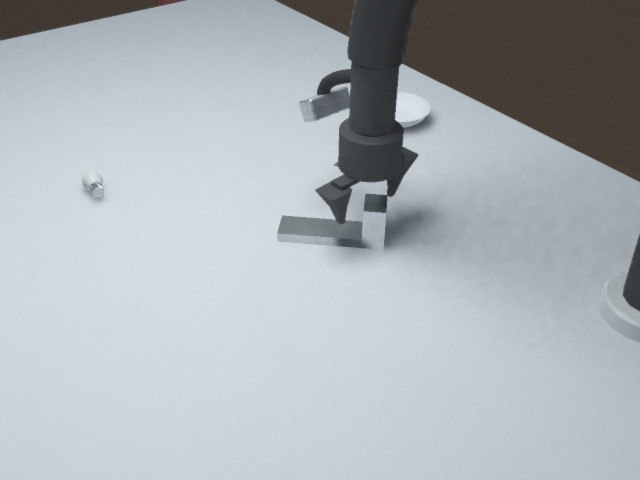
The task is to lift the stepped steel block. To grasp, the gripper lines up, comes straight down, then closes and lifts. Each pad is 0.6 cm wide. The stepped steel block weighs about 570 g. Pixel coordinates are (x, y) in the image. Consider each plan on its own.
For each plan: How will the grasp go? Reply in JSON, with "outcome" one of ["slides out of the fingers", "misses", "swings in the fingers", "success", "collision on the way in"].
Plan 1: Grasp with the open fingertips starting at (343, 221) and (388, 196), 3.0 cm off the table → {"outcome": "slides out of the fingers"}
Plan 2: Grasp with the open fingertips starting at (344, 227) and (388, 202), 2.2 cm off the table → {"outcome": "slides out of the fingers"}
